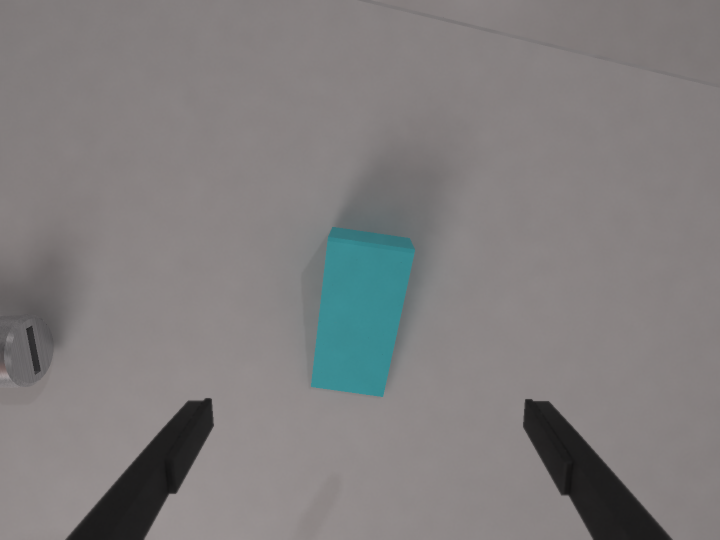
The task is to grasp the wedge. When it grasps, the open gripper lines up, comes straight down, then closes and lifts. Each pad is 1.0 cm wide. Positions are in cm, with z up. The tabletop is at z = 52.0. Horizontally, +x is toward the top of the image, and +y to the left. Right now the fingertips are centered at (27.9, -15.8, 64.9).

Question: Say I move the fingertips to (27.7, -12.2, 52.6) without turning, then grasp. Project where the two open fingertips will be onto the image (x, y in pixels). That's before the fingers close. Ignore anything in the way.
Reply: (213, 300) and (387, 300)

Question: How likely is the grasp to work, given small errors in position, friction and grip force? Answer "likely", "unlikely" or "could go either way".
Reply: unlikely

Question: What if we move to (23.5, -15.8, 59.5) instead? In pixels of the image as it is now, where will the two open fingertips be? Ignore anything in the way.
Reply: (257, 441) and (477, 441)
